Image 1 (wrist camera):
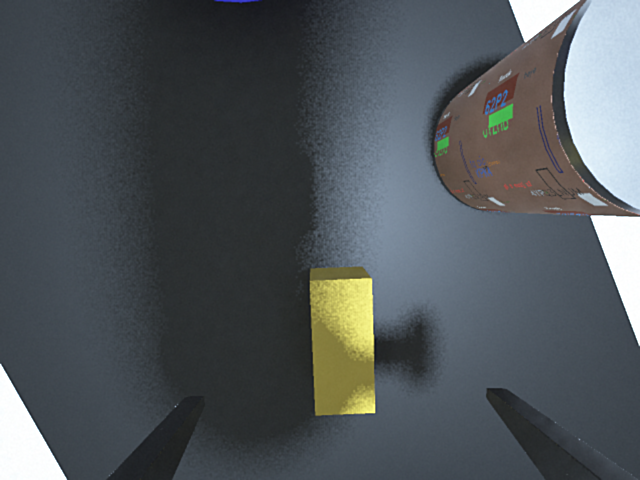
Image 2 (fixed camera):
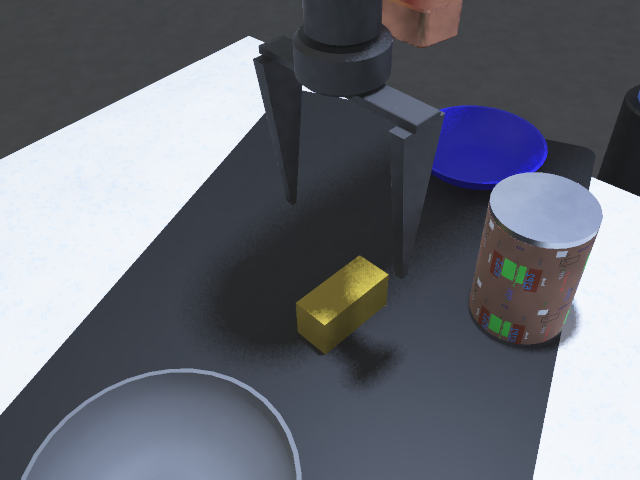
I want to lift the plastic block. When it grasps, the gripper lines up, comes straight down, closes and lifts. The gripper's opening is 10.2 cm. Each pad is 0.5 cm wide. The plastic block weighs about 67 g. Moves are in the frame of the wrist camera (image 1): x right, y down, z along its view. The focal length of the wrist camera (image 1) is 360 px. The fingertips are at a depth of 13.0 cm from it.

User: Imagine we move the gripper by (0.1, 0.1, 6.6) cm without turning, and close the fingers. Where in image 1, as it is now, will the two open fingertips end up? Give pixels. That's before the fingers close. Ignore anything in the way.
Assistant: (245, 348) and (433, 344)

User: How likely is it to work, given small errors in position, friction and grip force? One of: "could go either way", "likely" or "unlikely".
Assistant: likely
